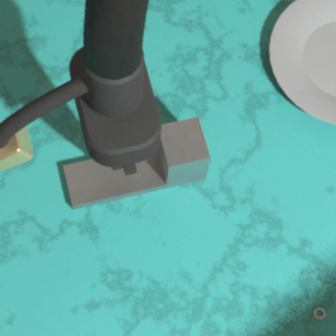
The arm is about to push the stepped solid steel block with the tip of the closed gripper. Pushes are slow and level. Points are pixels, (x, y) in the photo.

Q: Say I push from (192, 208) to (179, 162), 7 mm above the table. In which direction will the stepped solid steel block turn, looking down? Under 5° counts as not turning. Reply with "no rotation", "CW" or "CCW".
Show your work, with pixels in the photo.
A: In the photo, it goes mostly up.
The center of mass is at (161, 160). Projected to the push's height, it's at (160, 166).
The push's line passes right of the center of mass.
Pushing up, right of the center of mass, turns it counterclockwise.
Answer: CCW
